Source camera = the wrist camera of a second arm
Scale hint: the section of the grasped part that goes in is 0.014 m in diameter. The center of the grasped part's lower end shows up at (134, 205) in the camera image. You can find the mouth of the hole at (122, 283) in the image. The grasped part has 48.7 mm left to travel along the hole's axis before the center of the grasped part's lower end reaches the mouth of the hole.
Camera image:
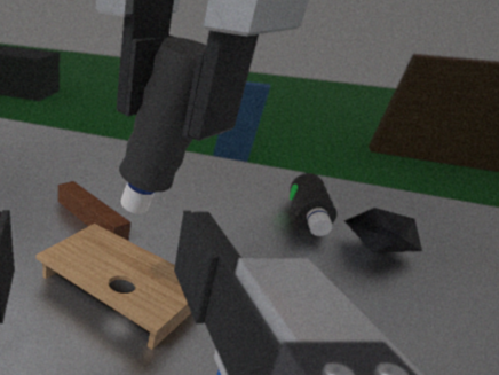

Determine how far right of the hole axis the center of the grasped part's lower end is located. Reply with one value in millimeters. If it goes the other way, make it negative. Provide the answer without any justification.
0.4
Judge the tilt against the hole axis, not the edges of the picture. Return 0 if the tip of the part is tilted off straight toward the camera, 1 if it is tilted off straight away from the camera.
1
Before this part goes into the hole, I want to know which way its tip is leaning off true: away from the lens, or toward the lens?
Away from the lens
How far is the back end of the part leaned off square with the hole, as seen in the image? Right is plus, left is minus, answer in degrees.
11.2°
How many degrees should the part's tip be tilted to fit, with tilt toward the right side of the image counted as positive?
11.2°
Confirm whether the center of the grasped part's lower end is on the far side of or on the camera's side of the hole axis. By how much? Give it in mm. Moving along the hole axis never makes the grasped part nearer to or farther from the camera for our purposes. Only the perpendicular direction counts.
2.7 mm to the far side
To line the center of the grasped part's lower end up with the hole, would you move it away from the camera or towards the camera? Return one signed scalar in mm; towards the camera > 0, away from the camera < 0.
2.7
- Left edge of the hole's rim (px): (108, 281)
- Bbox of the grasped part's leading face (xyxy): [121, 196, 147, 213]
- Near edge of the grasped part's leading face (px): (132, 213)
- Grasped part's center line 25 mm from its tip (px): (151, 162)
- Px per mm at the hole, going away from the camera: 1.1
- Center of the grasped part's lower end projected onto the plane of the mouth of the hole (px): (123, 281)
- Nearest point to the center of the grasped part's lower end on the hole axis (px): (132, 207)
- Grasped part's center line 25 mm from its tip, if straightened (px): (140, 156)
